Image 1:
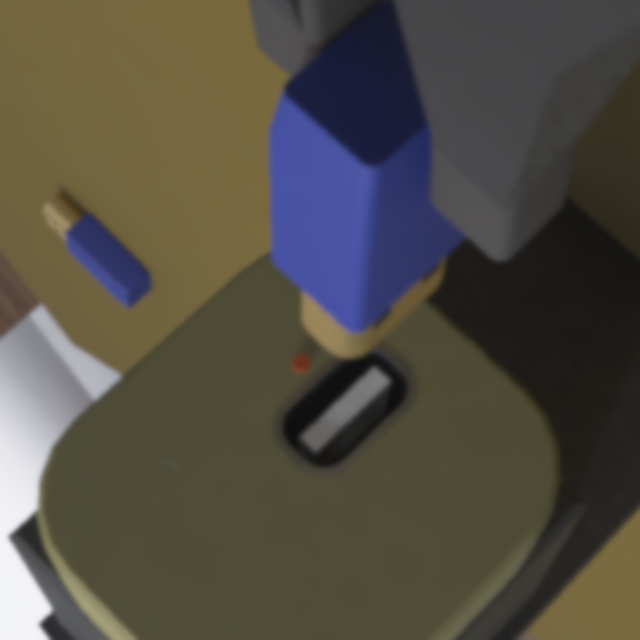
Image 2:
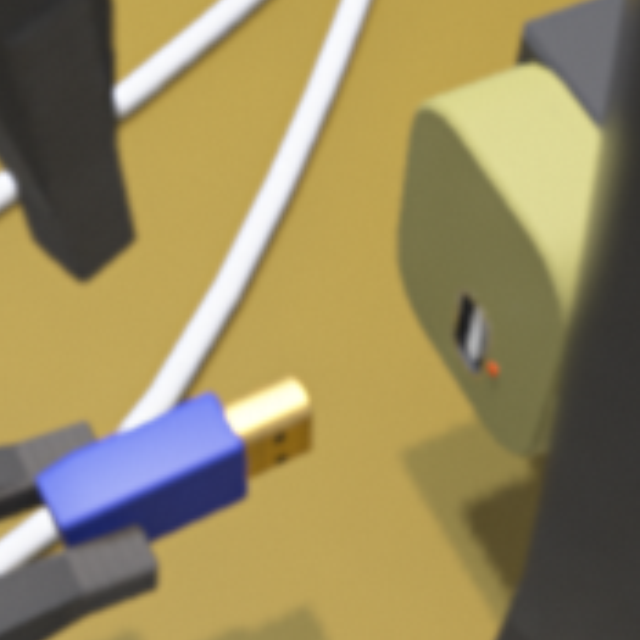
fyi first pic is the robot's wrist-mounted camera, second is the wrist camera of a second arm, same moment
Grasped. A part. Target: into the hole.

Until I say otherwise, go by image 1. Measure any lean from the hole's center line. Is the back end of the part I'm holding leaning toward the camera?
No.

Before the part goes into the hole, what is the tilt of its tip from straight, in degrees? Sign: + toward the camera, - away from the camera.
+2°

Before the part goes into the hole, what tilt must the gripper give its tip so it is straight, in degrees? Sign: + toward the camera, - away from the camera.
-2°

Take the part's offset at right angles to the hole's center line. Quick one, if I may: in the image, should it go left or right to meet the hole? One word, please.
left

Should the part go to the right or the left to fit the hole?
It should go to the left.

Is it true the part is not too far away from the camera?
No

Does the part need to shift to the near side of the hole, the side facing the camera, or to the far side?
near
